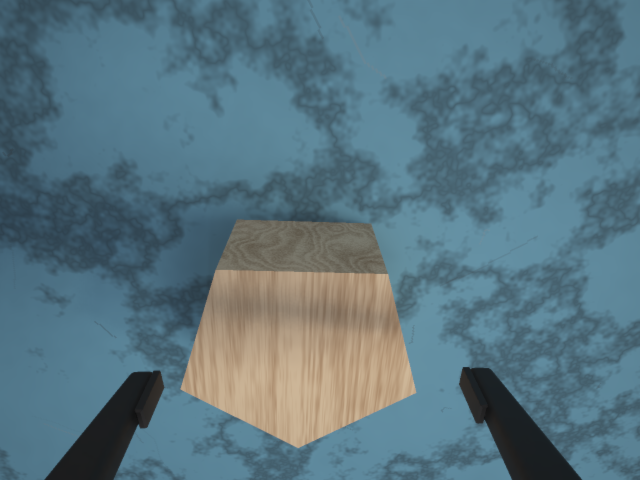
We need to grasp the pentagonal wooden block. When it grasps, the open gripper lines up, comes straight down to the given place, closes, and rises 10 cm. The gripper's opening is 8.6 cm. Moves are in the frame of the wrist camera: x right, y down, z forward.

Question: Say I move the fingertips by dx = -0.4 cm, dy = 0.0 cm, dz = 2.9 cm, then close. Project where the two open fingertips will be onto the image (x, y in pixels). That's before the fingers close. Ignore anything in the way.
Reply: [182, 350] and [419, 348]

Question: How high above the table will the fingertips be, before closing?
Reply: 3.1 cm

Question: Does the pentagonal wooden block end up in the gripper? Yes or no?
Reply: Yes
